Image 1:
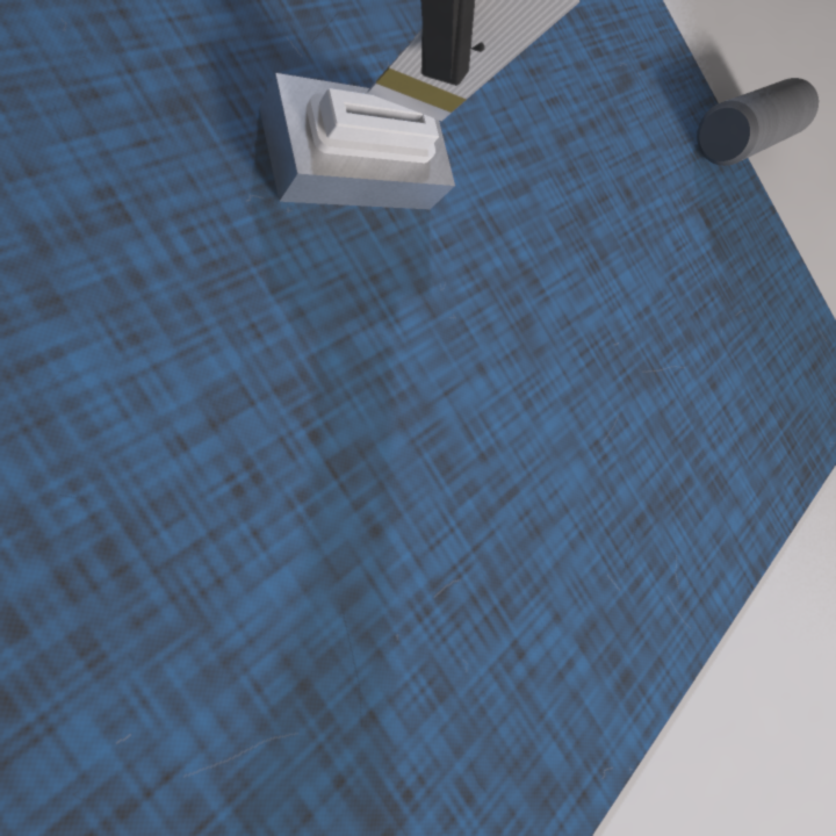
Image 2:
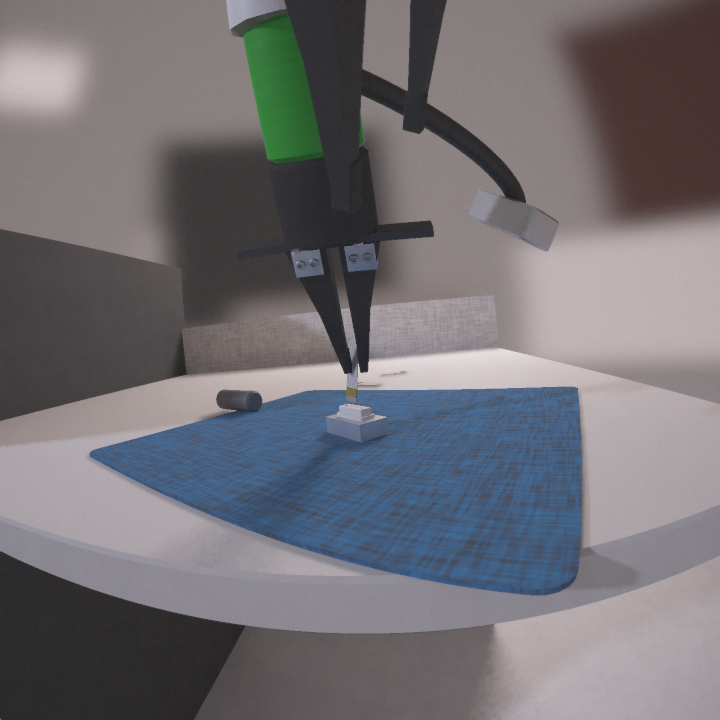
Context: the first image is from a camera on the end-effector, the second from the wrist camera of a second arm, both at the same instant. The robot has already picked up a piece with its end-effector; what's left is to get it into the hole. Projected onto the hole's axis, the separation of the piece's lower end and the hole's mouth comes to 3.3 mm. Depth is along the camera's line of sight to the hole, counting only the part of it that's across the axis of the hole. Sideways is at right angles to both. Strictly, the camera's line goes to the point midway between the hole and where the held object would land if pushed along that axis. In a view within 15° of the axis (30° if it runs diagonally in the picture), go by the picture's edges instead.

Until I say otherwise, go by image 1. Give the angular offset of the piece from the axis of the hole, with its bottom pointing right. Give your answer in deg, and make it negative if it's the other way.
-5

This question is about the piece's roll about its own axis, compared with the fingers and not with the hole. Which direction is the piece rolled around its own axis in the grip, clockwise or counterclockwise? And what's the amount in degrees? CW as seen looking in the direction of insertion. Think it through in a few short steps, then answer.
Across its bottom, its midline runs from (368, 91) to (441, 119)
Square in the fingers, that would run from (375, 72) to (435, 137)
So it's rolled about 32° counterclockwise
=> 32 degrees counterclockwise

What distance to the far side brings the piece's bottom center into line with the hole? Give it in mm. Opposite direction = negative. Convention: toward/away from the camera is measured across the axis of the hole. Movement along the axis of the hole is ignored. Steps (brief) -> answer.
Image 1: bottom at (405, 106), hole at (386, 113)
Image 2: bottom at (351, 401), hole at (354, 406)
Let g be the gap along the axis, d the offset away from image 1's camera, and s the offset to the right in image 1
s ≈ 2.4 mm
In image 1 it looks 4.0 mm out along the axis: 0.73 g + 0.68 d - 0.01 s = 4.0
In image 2 it looks -1.8 mm across the axis (right is positive): -0.99 d + 0.17 s = -1.8
Solving: g = 3.4 mm, d = 2.2 mm
=> -2.2

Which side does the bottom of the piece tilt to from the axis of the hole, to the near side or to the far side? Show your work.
Bottom at (405, 106)
30 mm back along its center line: (486, 26)
If it were straight, that would be at (486, 5)
The difference has a component of 12.8 px to the near side
At about 3.37 px/mm, that's 12.8 / 3.37 = 3.8 mm
Its top leans asin(3.8 / 30) = 7° that way, so its bottom points to the far side
=> Far side

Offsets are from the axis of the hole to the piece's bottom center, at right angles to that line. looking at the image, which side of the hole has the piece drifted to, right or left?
right

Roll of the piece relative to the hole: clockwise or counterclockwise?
Clockwise

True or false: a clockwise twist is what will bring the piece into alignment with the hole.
False
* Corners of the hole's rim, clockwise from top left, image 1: (345, 103), (422, 114), (424, 122), (347, 111)
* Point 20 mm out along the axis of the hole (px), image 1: (433, 51)
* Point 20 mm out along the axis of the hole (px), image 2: (351, 379)
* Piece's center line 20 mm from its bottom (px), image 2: (352, 373)
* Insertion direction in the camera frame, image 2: [0.10, 0.99, 0.06]
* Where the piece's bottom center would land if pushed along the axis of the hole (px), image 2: (351, 406)
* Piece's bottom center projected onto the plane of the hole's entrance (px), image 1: (398, 115)

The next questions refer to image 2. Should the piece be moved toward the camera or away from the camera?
toward the camera

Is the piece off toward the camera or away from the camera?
away from the camera
